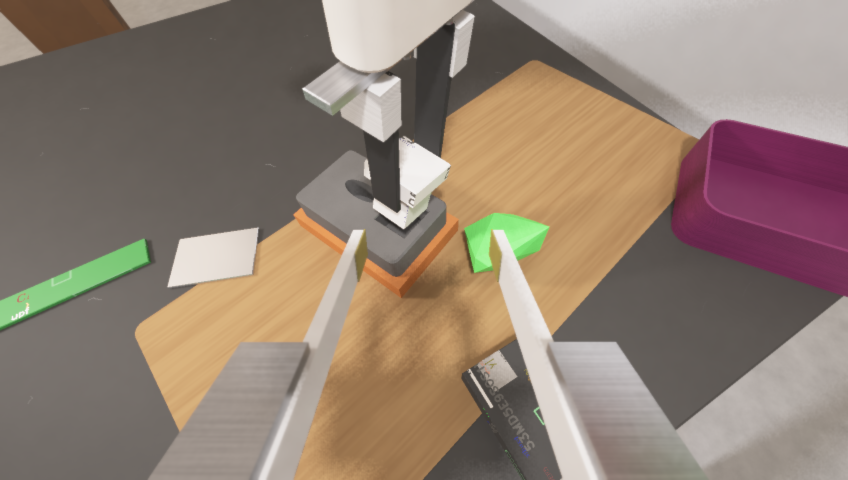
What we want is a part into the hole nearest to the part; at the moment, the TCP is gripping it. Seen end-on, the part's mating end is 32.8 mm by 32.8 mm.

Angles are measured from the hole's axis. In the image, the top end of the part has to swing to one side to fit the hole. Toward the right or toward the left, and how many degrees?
Toward the left, 15°
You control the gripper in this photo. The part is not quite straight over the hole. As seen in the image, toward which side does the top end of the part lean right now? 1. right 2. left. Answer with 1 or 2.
1
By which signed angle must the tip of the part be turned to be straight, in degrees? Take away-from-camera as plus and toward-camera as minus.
+4°
